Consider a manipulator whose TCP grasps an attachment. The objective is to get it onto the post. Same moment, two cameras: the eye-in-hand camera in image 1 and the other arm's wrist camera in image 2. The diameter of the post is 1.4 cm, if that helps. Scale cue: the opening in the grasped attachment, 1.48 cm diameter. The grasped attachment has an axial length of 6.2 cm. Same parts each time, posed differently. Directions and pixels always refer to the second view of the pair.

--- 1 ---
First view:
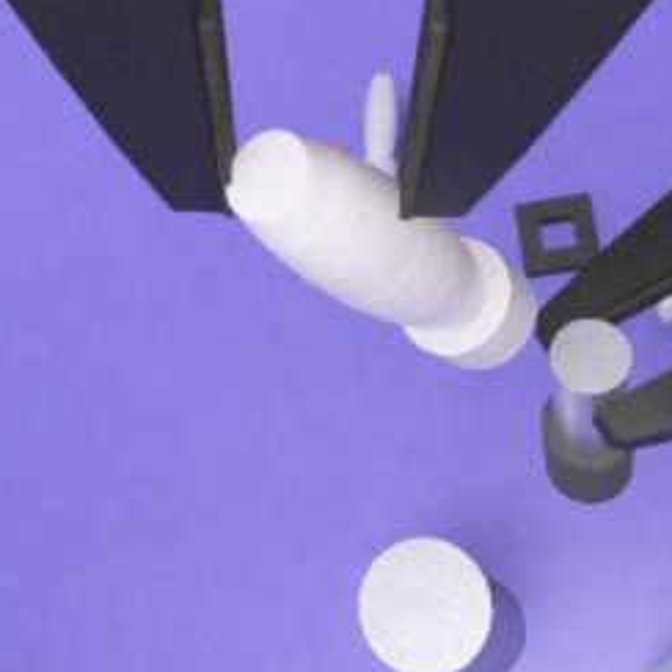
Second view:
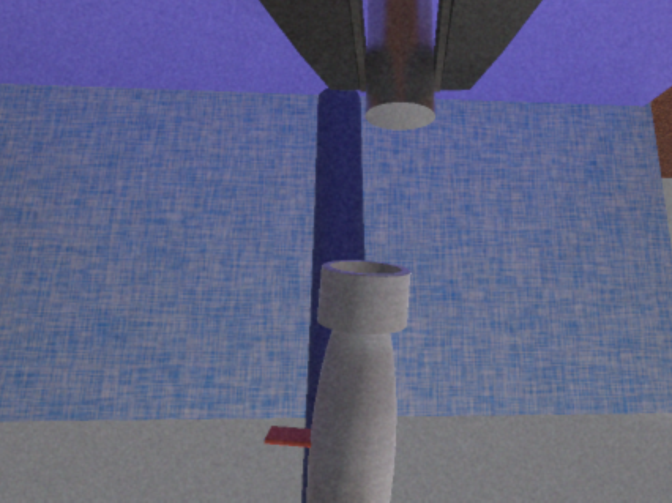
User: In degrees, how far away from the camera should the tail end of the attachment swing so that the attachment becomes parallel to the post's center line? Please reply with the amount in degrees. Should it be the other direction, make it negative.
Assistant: -18

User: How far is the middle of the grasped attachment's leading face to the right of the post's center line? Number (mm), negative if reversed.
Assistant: -6.6

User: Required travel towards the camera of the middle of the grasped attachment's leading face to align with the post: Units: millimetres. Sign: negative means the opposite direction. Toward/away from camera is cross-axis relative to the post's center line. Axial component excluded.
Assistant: 15.7

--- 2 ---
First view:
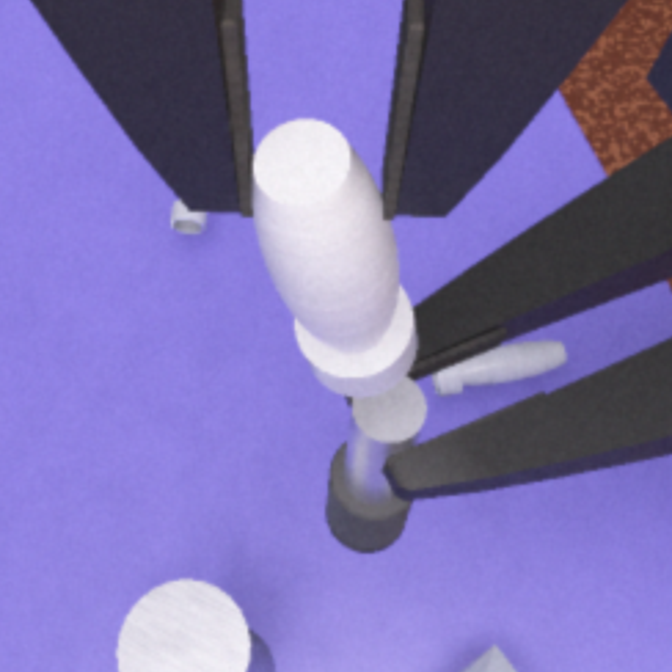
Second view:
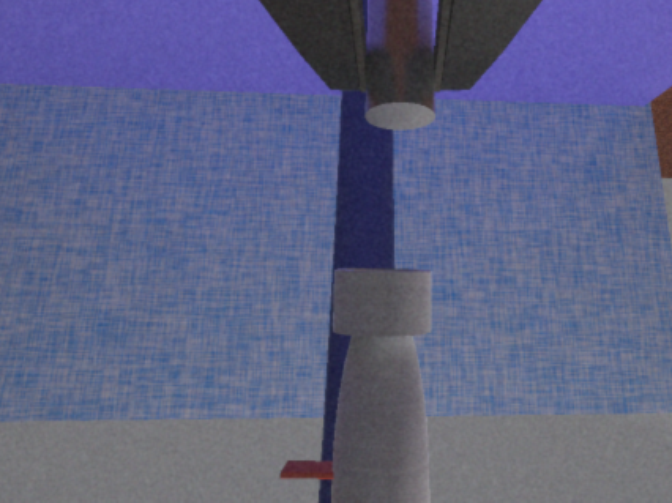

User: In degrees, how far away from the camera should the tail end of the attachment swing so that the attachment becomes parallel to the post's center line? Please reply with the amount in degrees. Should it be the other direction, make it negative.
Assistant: -10

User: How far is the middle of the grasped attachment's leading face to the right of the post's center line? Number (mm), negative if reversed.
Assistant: -3.3

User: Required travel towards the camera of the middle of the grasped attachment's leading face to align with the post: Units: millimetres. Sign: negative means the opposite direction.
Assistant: 5.9

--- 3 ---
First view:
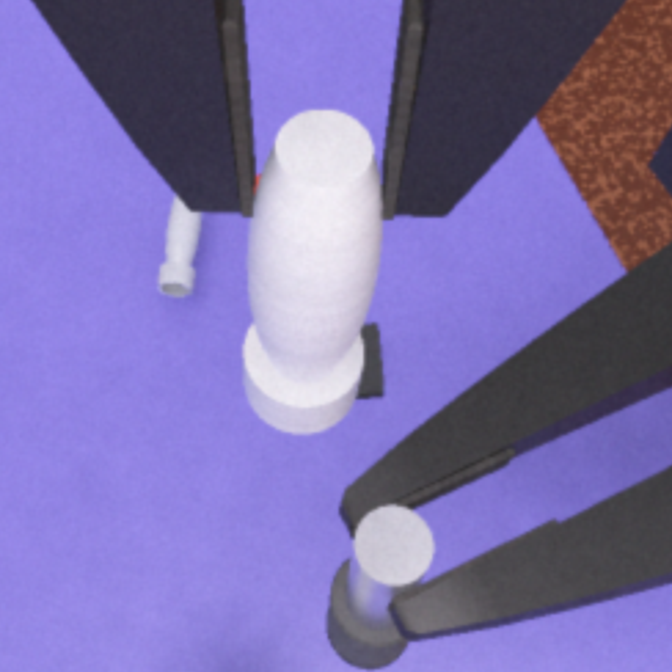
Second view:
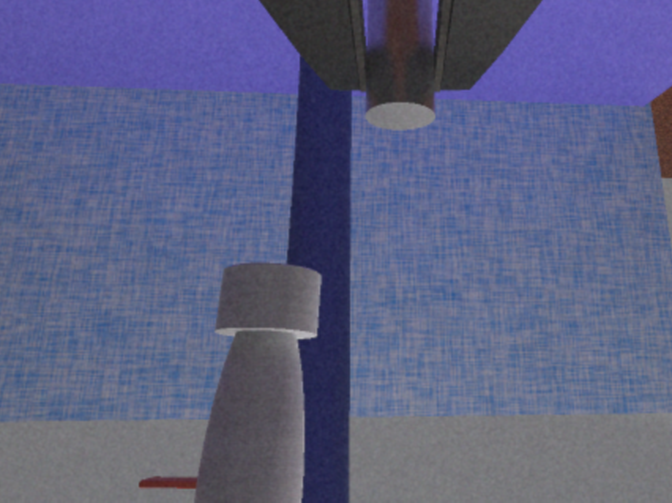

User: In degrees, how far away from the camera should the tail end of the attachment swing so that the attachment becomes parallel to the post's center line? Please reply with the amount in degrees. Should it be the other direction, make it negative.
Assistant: 3

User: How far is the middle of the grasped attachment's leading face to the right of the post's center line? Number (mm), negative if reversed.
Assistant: -23.5

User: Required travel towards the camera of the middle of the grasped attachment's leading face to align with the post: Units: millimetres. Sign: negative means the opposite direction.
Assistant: 9.0

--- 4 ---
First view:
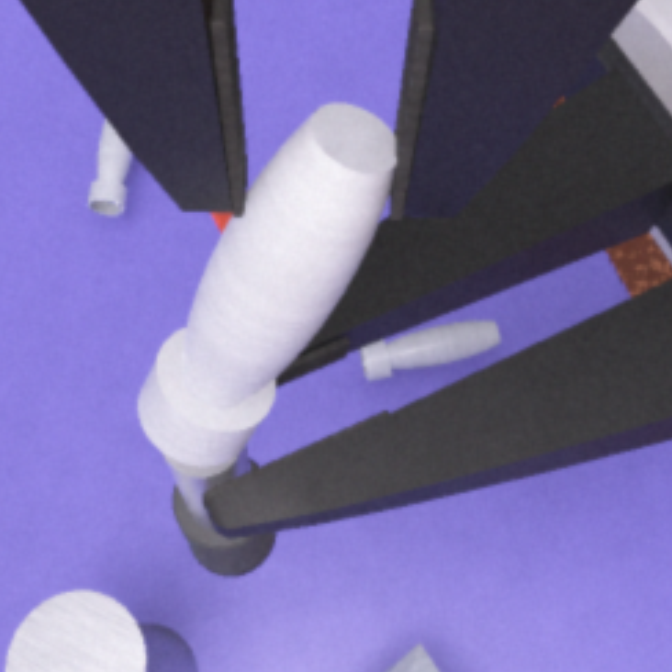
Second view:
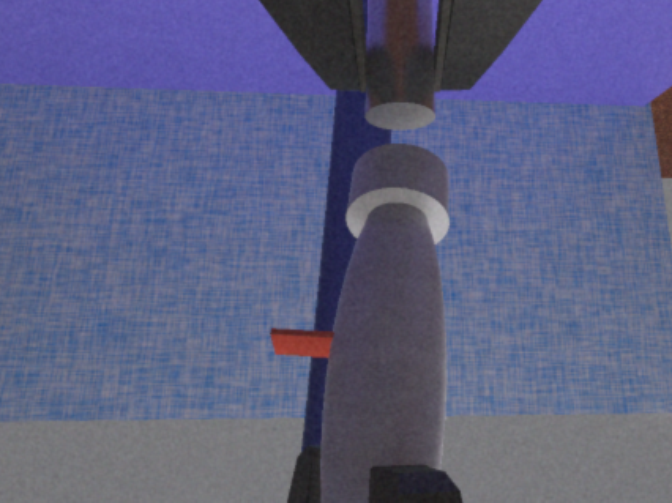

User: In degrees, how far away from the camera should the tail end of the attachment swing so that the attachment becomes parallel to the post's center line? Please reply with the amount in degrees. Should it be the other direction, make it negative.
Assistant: 25

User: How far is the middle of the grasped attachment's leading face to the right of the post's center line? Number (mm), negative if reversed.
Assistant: 0.1

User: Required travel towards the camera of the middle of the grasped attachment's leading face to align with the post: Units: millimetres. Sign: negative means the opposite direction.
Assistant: -0.1

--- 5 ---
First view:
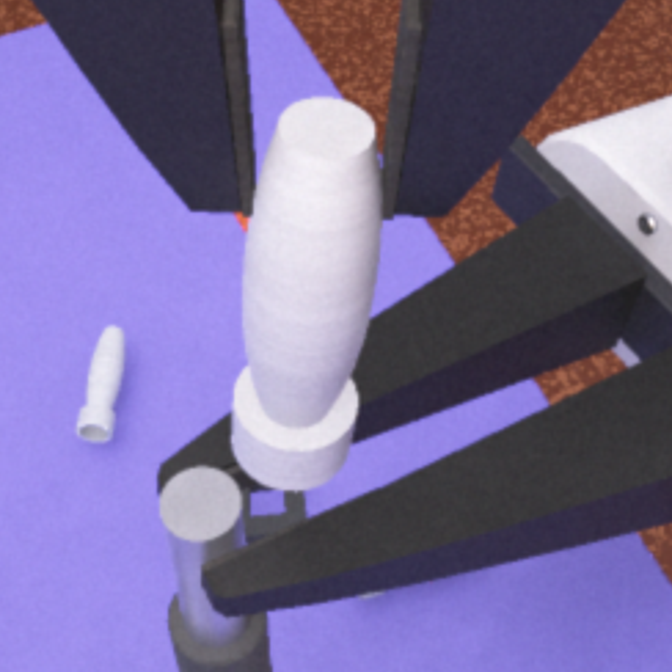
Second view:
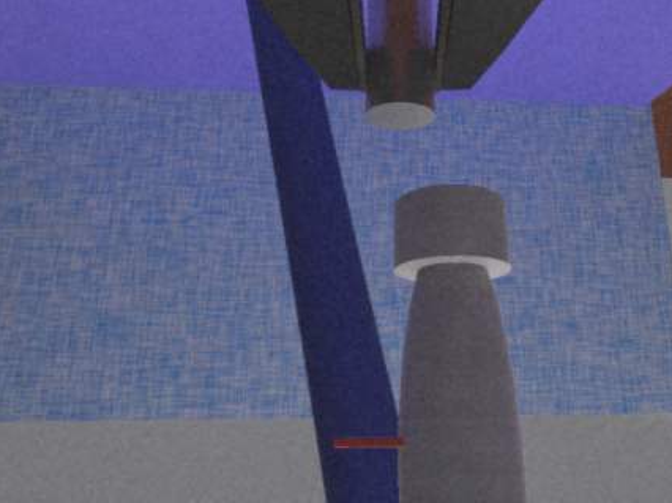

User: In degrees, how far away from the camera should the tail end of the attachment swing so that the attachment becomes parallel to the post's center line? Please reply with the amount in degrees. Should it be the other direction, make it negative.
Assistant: 5

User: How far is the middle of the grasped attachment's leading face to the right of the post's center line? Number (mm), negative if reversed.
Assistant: 8.6

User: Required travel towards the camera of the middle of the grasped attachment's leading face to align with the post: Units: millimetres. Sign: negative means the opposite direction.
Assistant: -13.2

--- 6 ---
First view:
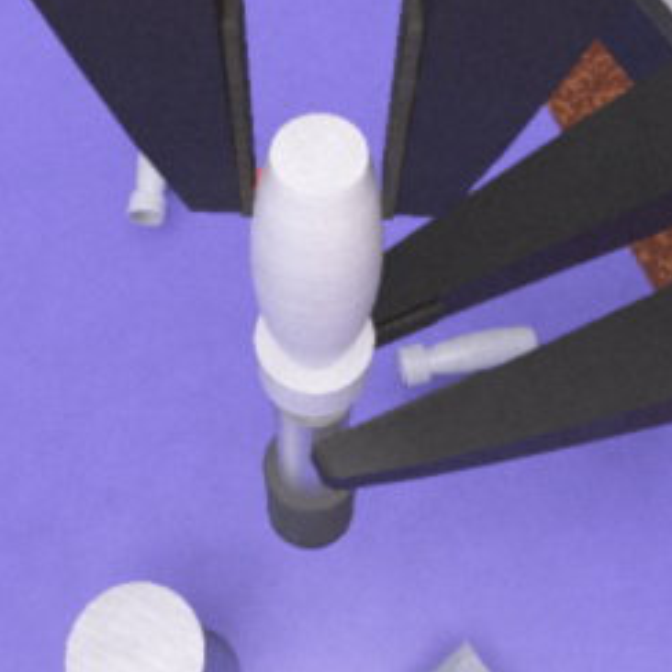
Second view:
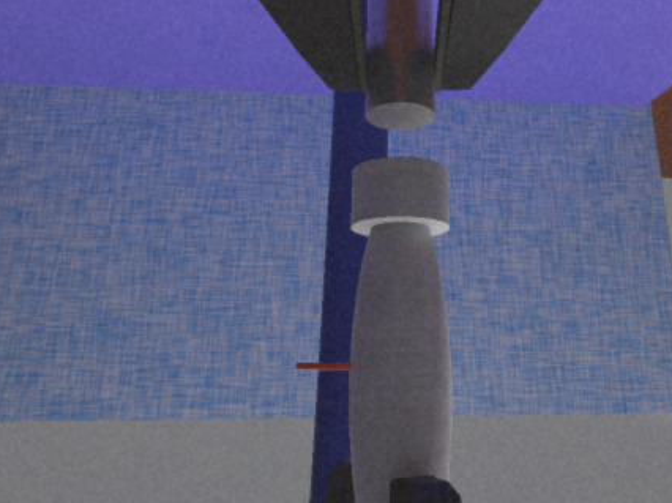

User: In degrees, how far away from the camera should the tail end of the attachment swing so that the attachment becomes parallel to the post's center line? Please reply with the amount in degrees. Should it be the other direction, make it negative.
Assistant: 0

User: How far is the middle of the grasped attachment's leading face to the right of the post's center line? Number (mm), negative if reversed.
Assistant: 0.0

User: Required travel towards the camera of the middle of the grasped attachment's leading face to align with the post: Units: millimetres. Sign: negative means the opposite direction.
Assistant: 0.0
